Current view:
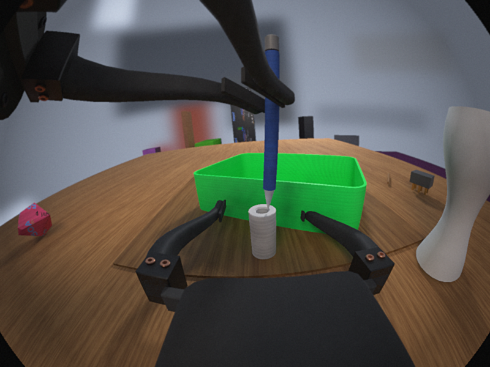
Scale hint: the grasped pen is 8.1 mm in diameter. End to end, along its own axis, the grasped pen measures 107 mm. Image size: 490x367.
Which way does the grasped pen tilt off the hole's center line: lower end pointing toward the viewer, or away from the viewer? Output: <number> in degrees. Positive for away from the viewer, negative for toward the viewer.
3.1
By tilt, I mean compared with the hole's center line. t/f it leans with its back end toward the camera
true
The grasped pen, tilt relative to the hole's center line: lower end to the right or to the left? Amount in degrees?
left, 5.2°
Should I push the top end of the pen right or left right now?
Left
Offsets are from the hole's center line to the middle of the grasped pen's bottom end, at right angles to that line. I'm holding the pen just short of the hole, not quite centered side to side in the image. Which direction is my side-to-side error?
Rightward.
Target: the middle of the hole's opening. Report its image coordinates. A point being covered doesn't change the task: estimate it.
[262, 210]
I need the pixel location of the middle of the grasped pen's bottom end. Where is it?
[268, 208]
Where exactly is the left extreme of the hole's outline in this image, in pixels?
[255, 210]
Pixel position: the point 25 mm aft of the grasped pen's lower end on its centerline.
[270, 172]
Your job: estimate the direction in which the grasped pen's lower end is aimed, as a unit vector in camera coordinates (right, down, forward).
[0.00, 0.92, 0.38]
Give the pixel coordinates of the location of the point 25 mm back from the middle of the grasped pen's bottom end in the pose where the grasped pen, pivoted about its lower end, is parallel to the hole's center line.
[266, 171]
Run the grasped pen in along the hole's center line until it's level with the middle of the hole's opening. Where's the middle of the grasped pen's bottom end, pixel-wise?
[268, 211]
